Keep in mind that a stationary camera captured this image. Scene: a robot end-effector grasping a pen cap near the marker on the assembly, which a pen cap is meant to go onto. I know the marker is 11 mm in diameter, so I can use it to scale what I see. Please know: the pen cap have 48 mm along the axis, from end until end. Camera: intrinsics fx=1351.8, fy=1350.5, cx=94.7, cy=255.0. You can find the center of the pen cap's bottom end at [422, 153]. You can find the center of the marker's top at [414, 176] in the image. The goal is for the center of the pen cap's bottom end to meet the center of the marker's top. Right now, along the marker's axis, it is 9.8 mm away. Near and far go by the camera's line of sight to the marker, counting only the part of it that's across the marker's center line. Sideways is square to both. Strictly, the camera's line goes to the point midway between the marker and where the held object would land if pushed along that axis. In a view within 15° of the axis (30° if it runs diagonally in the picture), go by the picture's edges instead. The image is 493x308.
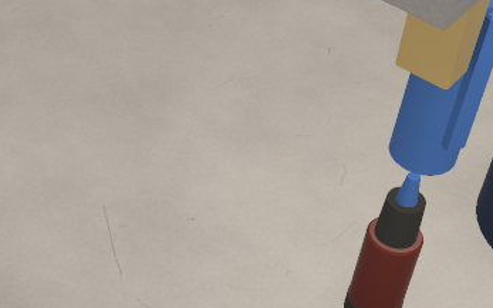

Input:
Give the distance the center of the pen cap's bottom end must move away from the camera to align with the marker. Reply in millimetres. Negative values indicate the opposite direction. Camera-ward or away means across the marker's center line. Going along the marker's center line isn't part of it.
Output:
2.7
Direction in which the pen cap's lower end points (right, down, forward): [-0.07, 0.69, 0.72]
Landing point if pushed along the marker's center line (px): [412, 183]
